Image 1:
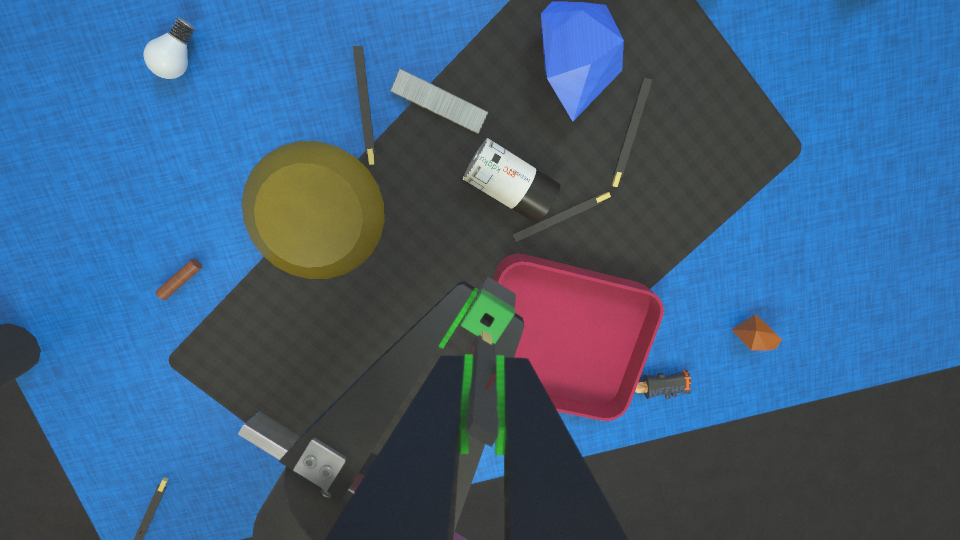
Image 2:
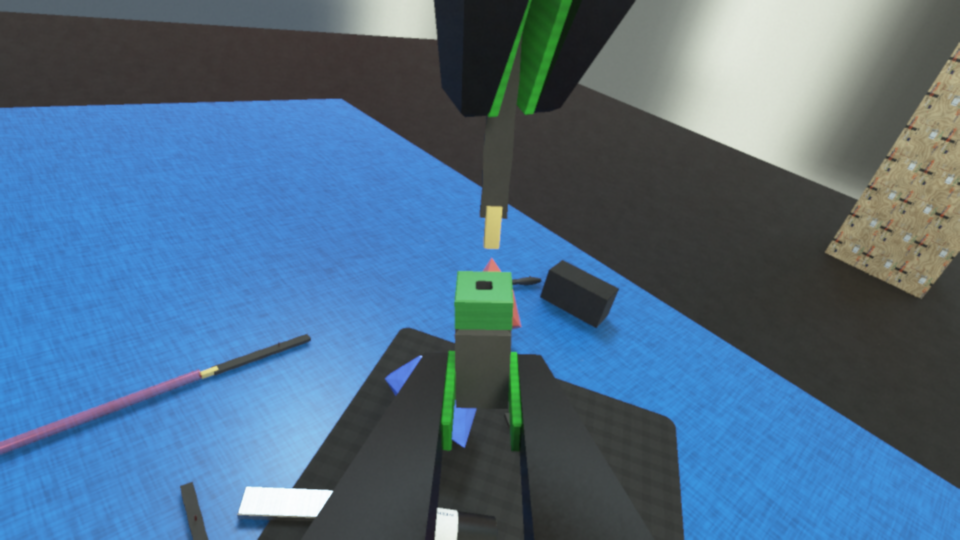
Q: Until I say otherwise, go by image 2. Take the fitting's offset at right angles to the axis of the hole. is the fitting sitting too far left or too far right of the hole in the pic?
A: too far right
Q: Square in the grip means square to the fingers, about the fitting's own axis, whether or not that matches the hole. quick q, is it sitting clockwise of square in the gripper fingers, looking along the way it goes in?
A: yes
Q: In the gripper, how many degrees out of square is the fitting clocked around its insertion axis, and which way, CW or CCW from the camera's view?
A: 28° CW
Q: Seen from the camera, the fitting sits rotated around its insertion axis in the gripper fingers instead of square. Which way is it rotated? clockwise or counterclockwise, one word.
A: clockwise
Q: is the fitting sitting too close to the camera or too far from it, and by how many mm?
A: too close to the camera, 2.3 mm
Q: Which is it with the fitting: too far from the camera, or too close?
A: Too close to the camera, 2.3 mm.
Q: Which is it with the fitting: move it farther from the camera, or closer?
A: Move it farther from the camera, 2.3 mm.
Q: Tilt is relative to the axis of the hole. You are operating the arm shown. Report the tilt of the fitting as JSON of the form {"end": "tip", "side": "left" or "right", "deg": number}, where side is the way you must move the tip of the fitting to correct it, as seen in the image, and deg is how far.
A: {"end": "tip", "side": "right", "deg": 2}
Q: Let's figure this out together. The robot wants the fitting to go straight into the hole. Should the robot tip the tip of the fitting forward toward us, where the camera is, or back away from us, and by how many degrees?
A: Back away from us, 3 degrees.
